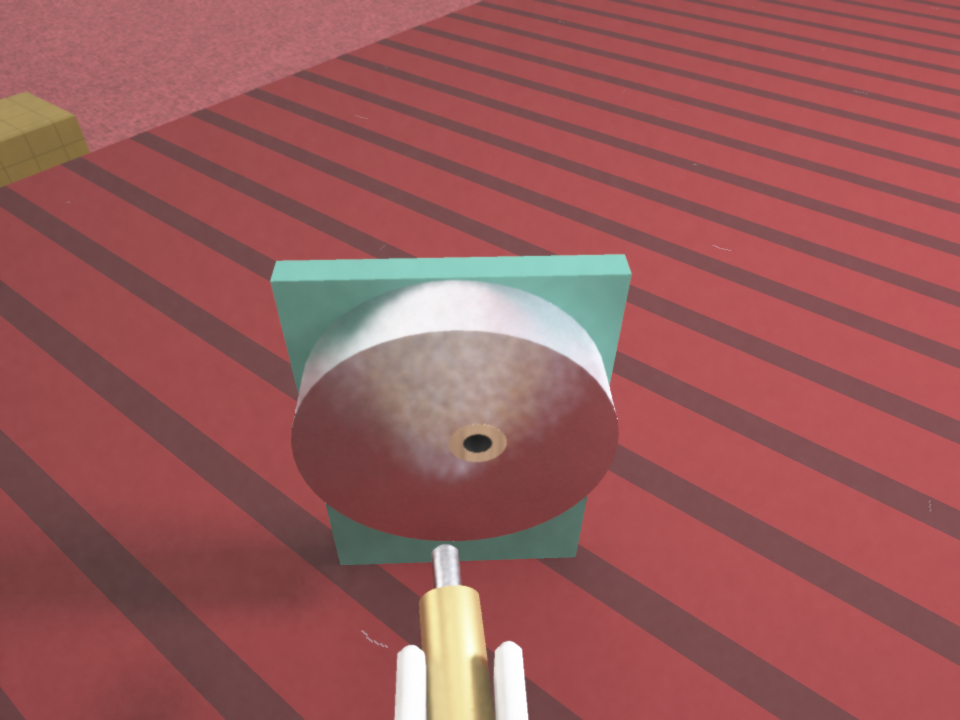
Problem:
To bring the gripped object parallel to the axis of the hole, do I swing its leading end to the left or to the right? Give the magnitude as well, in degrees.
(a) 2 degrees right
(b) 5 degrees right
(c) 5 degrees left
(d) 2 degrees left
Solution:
b
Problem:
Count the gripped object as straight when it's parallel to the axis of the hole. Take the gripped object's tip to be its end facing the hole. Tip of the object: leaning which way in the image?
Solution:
Left
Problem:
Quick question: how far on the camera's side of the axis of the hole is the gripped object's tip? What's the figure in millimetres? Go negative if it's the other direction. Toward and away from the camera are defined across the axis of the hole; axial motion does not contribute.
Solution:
-19.5
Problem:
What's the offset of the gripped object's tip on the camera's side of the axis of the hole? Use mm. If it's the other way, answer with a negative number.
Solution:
-19.5
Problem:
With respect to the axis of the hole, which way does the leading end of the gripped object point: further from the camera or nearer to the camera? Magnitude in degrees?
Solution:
1 degree nearer
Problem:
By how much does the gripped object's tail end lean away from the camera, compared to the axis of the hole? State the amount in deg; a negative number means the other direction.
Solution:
1
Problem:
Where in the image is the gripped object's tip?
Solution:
(444, 549)
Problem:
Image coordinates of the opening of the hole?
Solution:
(477, 443)
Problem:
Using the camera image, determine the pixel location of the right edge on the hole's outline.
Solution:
(492, 443)
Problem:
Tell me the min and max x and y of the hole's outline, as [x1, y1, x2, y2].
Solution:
[462, 433, 492, 452]
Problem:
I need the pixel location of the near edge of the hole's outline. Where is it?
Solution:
(477, 433)
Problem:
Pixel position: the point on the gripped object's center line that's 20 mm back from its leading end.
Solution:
(453, 646)
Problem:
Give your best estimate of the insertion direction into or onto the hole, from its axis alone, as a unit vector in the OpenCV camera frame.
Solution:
[-0.04, -0.68, 0.73]
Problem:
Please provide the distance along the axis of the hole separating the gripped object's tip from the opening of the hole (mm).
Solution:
11.3
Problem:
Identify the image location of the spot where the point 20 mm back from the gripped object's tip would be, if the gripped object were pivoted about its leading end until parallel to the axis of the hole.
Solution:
(445, 646)
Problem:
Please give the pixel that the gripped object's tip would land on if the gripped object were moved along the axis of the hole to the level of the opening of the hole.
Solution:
(443, 502)
